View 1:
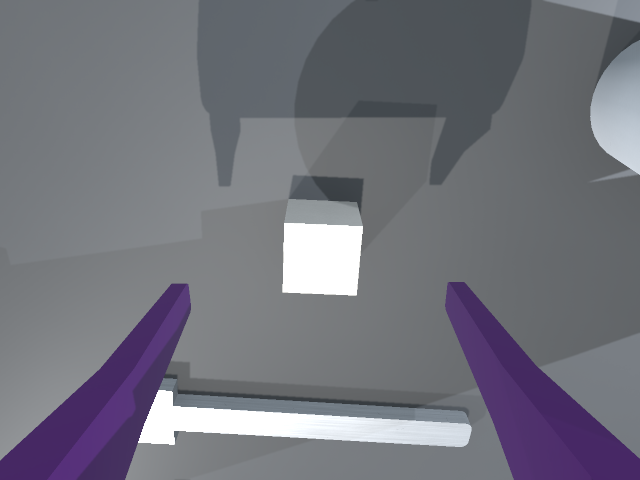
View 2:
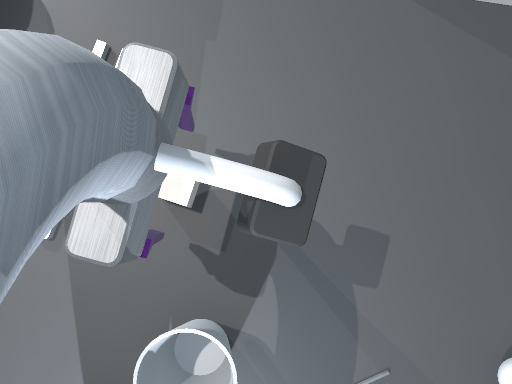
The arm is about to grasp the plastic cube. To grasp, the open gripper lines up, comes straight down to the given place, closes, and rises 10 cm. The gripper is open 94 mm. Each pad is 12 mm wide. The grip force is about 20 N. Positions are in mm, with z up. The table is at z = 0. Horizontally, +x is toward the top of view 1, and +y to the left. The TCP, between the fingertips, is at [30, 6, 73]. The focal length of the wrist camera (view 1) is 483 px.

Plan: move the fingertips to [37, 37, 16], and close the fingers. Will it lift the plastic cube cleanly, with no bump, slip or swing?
No.

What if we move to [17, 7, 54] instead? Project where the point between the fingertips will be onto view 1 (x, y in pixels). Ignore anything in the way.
[315, 299]

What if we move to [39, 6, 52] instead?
[318, 248]

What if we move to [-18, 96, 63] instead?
[105, 385]

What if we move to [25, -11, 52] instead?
[359, 281]
